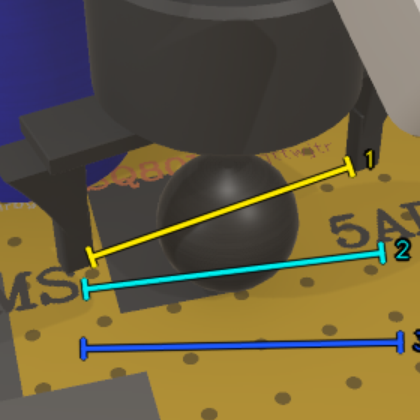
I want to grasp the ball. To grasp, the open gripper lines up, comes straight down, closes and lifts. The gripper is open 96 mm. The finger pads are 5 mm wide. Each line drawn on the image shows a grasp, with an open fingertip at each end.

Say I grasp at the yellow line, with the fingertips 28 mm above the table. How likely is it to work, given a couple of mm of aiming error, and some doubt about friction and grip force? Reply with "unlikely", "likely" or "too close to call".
likely
